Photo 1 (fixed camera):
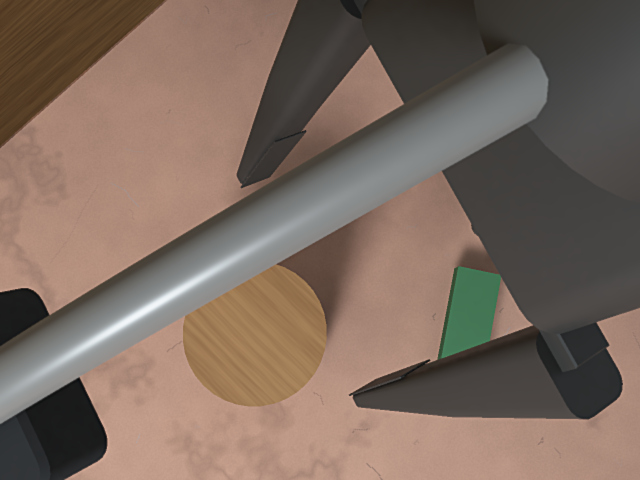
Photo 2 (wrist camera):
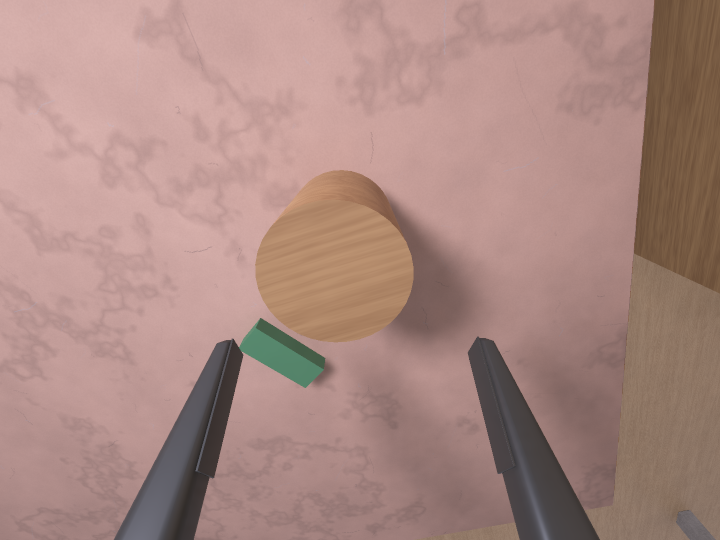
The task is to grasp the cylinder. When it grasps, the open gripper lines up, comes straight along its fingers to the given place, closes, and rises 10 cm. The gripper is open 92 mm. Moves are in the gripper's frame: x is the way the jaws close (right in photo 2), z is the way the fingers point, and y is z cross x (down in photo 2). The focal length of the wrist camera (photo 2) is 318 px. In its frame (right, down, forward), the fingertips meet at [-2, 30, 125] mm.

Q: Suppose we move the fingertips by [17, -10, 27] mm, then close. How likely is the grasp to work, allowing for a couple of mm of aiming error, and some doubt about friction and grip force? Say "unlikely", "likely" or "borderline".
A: unlikely
